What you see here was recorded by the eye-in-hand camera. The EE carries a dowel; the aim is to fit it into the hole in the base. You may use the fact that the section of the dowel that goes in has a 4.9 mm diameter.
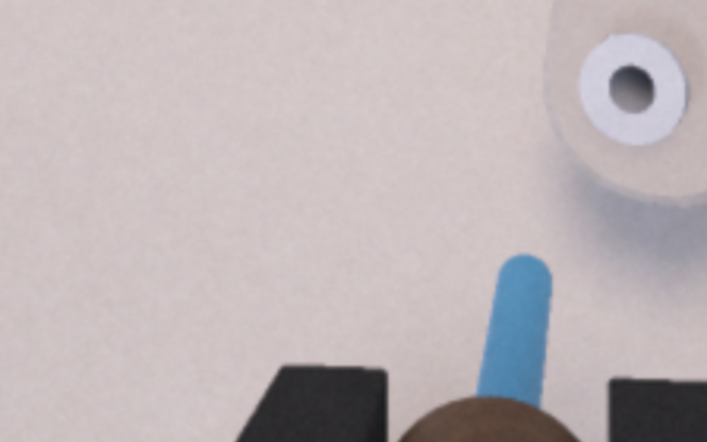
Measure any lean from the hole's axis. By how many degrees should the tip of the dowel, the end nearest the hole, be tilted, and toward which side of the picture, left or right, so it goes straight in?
15.4° to the right
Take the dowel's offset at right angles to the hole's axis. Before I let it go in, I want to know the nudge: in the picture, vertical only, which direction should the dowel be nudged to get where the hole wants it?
Up
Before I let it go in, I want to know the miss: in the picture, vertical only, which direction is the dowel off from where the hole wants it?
Down
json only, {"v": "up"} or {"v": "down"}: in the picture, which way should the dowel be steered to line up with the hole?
{"v": "up"}
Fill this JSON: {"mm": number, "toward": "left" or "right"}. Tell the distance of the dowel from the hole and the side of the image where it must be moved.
{"mm": 1, "toward": "right"}
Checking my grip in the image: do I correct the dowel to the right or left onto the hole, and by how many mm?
Right, 1 mm
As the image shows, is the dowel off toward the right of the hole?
No
